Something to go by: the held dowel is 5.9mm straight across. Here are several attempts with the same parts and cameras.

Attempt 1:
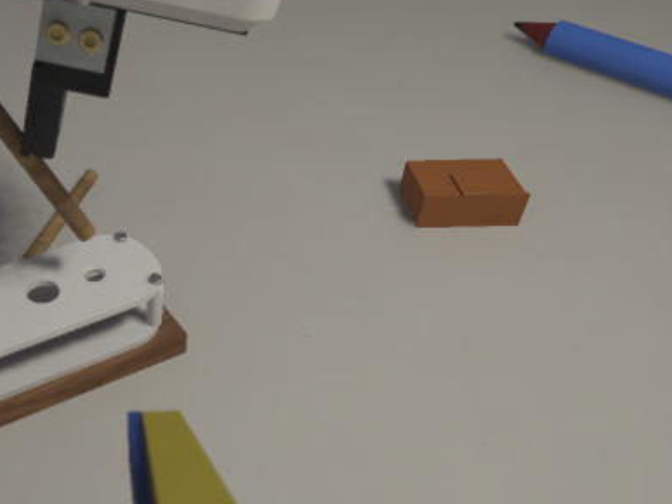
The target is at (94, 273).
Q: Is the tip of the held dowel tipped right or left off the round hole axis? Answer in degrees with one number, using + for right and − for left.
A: 27.7
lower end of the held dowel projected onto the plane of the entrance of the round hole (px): (88, 277)

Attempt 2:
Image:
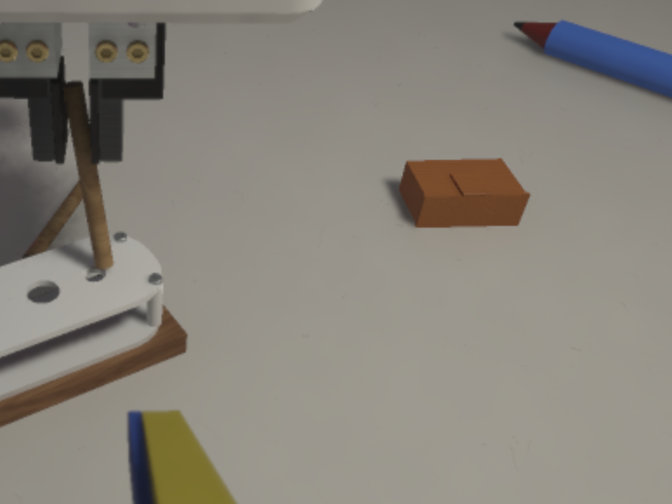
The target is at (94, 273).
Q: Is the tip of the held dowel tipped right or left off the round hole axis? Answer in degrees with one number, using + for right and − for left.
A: 7.6
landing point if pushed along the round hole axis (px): (104, 269)

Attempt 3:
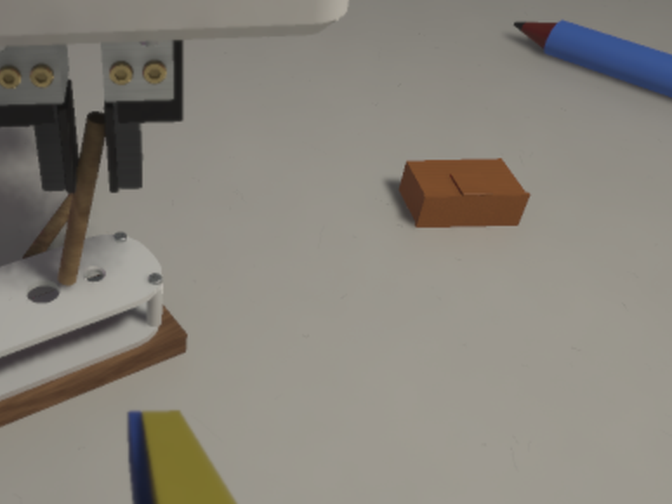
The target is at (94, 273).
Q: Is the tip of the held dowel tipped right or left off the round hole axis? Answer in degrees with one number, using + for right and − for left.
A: -10.3
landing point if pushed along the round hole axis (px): (67, 283)

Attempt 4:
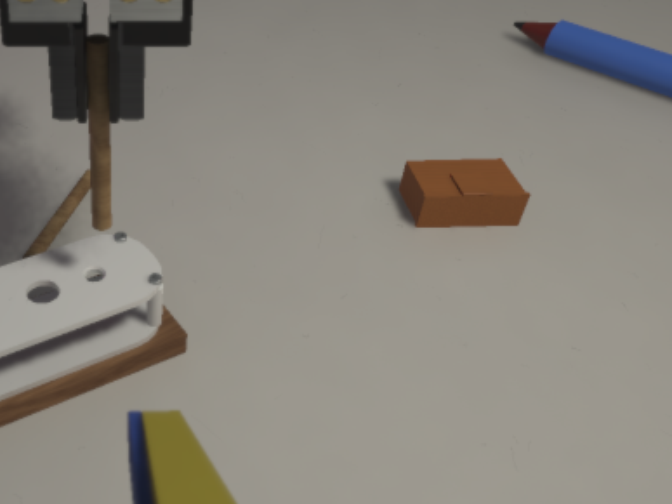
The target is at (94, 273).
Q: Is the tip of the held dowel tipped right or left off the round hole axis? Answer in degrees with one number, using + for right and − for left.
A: 0.0
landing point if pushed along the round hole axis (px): (102, 275)
